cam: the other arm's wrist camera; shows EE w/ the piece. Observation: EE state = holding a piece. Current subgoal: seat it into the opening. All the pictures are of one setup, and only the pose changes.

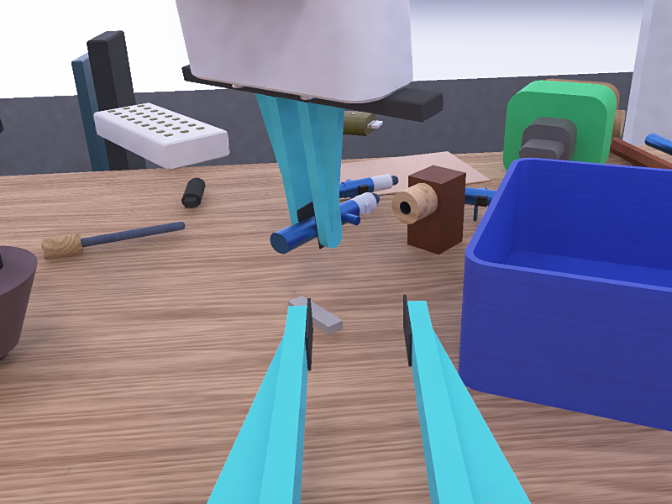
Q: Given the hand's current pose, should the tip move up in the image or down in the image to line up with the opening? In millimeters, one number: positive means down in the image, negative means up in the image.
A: 9

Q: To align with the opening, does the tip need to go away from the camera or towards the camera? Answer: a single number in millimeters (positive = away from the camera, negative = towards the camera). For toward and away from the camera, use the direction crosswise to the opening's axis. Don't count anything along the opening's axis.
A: -4

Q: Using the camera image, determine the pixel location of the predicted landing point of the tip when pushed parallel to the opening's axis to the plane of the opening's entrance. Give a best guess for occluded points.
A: x=391, y=191

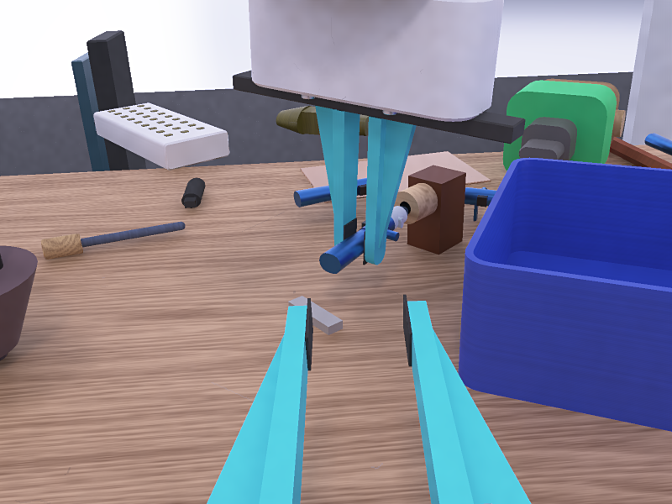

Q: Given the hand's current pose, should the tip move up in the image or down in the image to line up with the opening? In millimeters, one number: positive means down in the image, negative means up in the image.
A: -1

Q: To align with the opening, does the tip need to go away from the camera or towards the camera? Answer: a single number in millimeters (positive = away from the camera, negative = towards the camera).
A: -1

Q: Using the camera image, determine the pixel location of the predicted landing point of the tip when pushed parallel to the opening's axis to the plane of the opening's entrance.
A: x=405, y=210

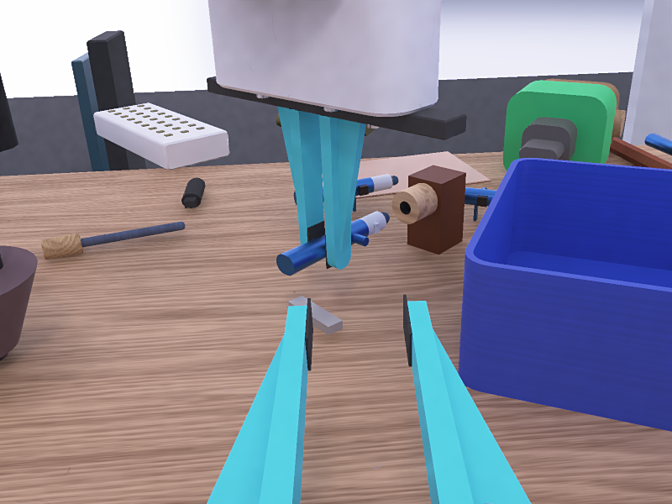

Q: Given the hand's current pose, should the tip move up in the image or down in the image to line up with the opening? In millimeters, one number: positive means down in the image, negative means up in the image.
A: 0

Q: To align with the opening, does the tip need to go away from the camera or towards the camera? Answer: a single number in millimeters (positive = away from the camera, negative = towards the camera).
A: 0

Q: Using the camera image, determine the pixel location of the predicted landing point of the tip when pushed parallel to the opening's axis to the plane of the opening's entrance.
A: x=405, y=208

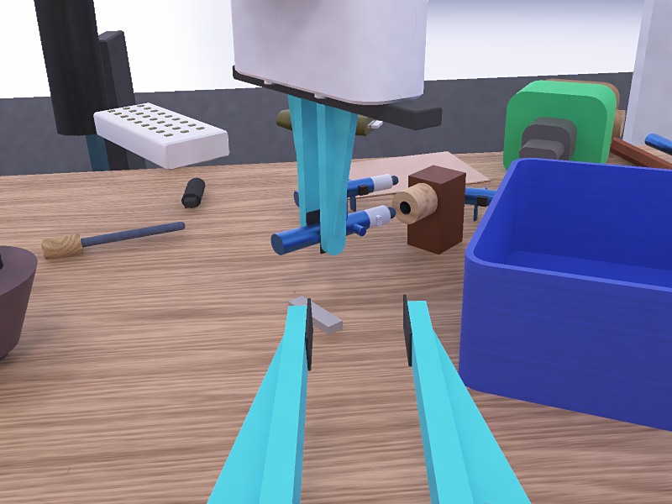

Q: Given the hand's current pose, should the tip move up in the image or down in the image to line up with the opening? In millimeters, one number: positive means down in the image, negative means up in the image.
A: 1

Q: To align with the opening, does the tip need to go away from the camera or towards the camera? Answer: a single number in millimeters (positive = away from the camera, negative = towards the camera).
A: -1

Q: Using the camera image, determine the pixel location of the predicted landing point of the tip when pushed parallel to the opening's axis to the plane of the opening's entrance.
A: x=402, y=207

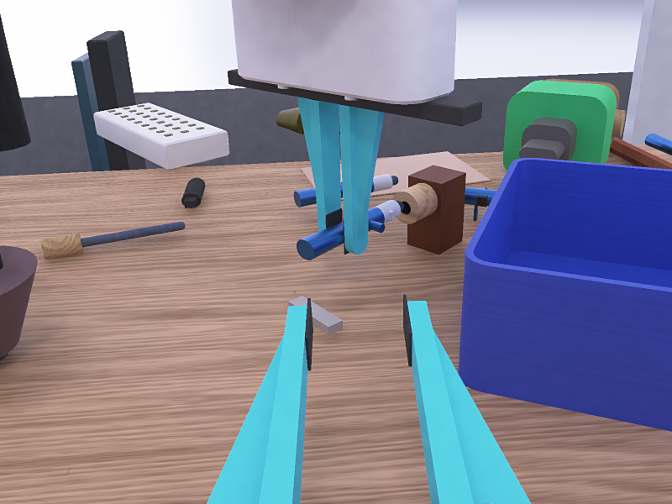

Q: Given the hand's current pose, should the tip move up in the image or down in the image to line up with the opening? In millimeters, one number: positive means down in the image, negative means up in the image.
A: 2

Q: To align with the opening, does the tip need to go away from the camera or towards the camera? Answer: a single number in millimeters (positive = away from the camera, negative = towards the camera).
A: -1

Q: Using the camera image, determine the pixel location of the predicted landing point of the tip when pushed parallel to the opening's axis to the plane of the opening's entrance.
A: x=401, y=204

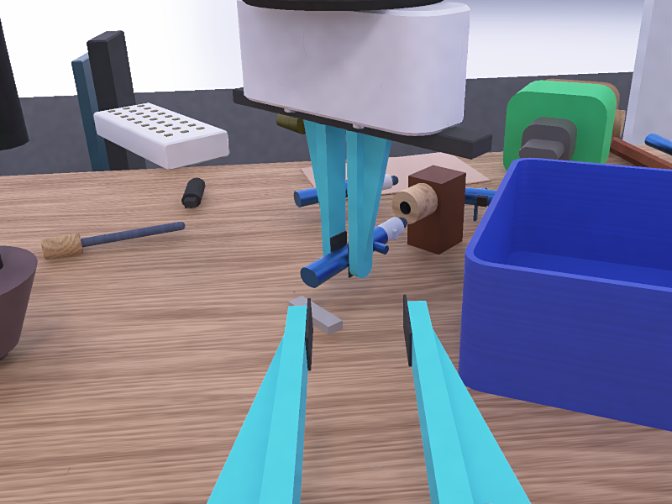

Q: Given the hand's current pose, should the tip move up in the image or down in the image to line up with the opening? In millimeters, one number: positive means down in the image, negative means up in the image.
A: -5

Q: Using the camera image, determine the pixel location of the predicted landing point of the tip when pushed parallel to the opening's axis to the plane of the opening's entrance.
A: x=410, y=218

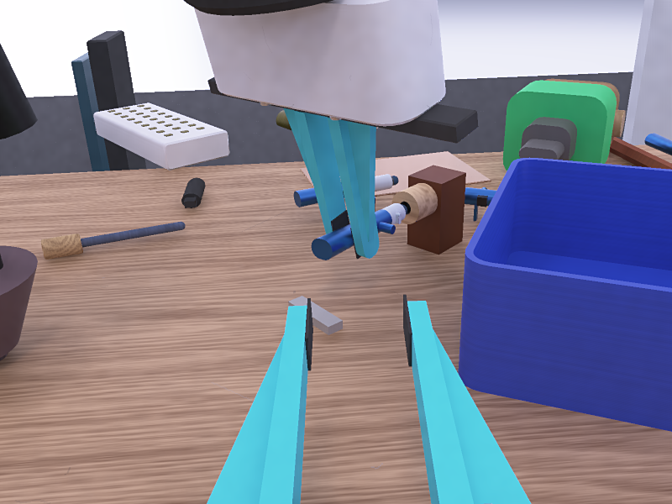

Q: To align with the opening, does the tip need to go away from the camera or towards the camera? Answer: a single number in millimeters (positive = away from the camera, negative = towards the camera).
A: 2

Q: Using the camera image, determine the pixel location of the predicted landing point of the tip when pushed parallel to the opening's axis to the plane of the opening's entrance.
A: x=407, y=207

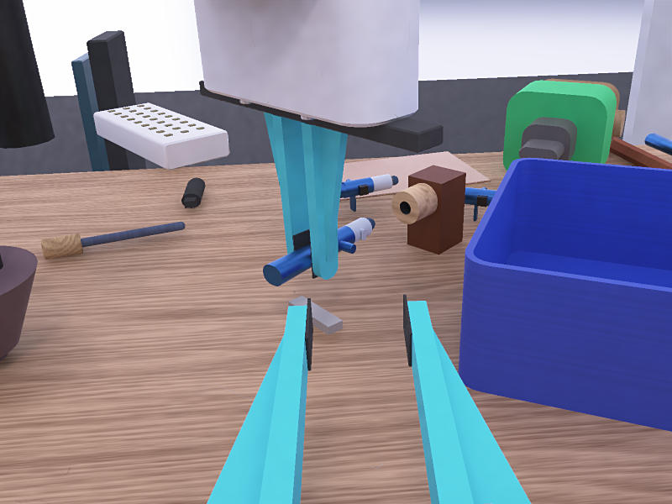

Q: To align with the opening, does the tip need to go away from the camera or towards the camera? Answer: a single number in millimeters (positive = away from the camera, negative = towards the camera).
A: -1

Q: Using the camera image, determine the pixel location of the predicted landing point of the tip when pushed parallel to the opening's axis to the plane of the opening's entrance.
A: x=402, y=208
